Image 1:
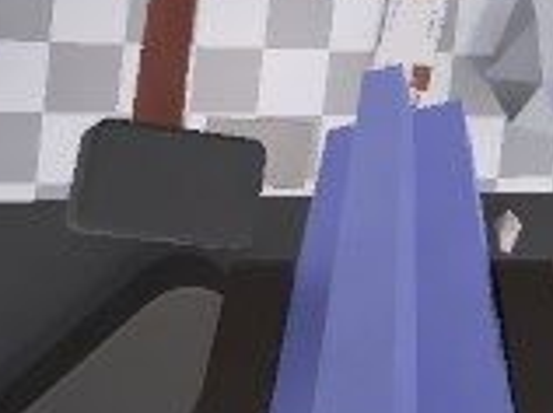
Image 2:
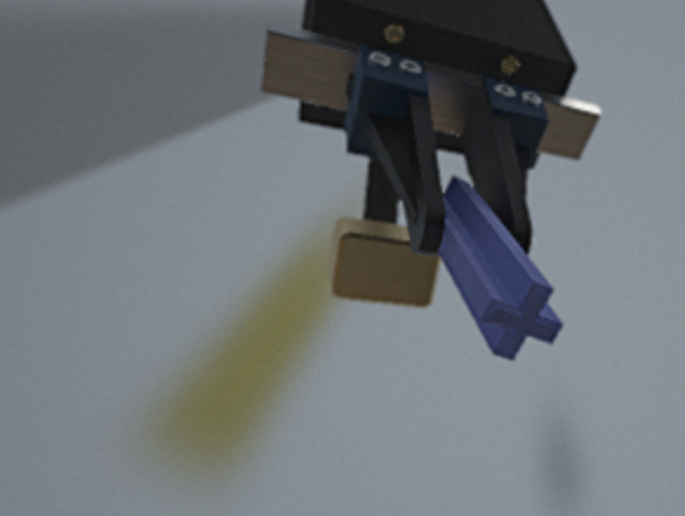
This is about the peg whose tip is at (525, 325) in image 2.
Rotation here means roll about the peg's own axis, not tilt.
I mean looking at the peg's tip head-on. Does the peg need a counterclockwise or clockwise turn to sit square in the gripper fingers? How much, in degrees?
counterclockwise, 13.8 degrees
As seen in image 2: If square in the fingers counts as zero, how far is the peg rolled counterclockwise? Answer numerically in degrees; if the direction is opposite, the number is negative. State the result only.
-13.8
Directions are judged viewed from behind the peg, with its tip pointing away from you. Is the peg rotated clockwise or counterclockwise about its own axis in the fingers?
counterclockwise
